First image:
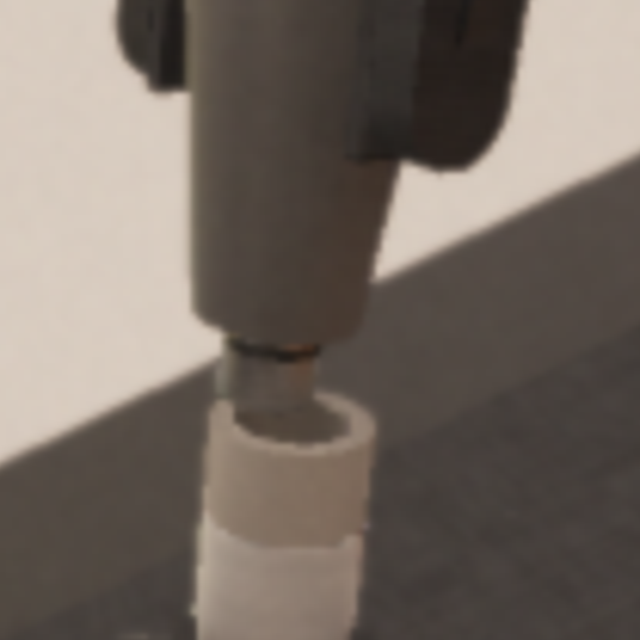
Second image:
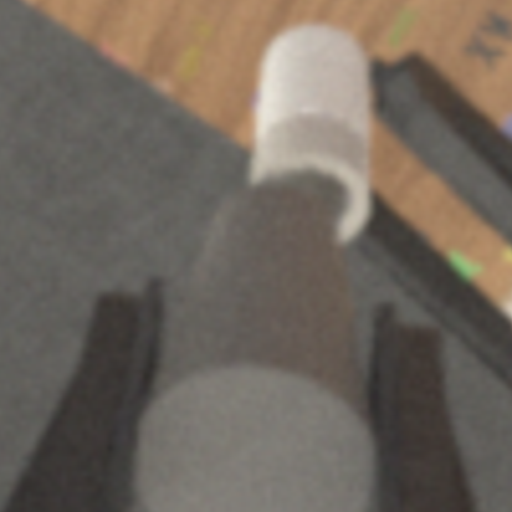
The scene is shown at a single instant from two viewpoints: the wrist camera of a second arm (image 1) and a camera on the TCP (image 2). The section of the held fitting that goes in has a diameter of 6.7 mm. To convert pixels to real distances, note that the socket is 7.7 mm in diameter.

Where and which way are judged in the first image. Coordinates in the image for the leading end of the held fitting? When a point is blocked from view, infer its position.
[265, 396]
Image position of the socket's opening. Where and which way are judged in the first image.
[292, 419]
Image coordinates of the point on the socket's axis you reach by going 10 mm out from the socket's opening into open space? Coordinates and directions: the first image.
[305, 280]
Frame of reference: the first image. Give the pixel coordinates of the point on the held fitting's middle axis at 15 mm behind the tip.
[290, 185]
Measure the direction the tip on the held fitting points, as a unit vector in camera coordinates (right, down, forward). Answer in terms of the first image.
[-0.10, 0.96, 0.26]
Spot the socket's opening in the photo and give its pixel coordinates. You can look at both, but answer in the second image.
[309, 202]
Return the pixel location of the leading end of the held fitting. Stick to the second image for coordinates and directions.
[279, 202]
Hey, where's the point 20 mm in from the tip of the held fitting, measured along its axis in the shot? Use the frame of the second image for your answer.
[266, 334]
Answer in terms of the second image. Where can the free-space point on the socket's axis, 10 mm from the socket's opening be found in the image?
[306, 269]
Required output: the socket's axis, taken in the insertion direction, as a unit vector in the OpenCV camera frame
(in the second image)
[0.07, -0.47, 0.88]
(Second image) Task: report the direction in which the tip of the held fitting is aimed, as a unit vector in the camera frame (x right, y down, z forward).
[0.08, -0.42, 0.90]
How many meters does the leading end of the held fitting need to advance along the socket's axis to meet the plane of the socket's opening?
0.001 m
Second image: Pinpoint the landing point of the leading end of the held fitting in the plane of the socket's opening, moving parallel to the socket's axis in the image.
[279, 198]
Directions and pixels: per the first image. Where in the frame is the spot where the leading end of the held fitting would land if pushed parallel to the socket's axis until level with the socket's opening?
[265, 404]
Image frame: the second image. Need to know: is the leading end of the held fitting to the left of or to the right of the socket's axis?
left
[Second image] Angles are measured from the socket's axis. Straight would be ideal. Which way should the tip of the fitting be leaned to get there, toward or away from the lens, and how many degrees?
Toward the lens, 3°
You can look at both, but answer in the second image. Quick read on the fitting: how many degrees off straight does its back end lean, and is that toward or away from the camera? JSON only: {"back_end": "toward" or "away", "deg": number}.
{"back_end": "toward", "deg": 3}
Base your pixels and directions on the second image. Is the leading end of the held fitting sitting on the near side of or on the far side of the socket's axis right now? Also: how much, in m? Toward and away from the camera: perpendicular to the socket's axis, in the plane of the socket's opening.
0.000 m
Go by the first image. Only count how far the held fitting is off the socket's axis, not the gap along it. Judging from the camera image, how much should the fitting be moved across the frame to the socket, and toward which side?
2 mm toward the right
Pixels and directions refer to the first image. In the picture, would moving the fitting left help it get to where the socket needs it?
No
